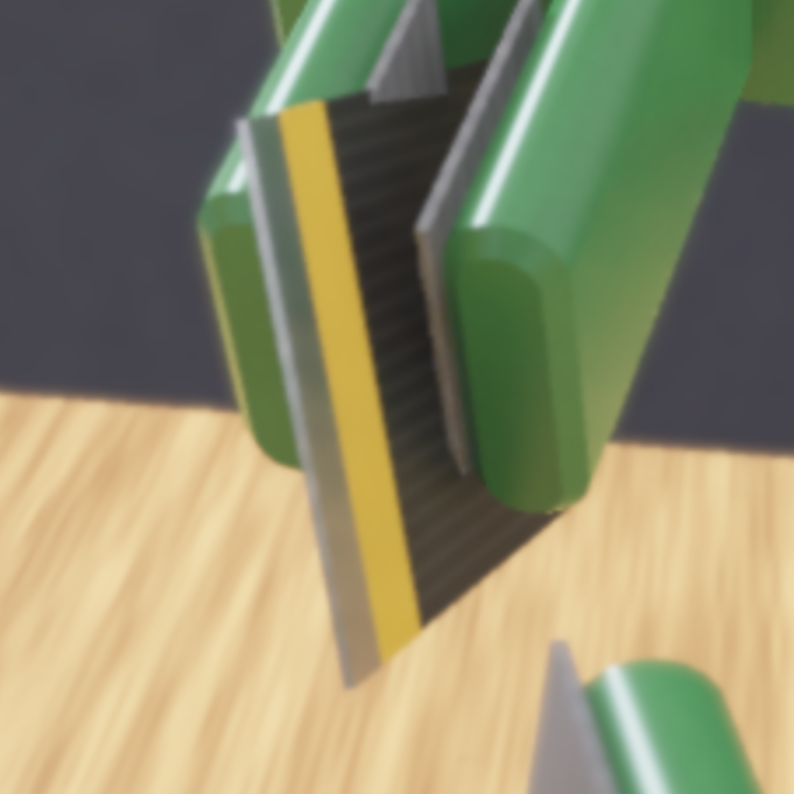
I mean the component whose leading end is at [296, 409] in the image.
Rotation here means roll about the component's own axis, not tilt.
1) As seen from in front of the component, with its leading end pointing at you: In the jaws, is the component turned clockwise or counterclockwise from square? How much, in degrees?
17° counterclockwise
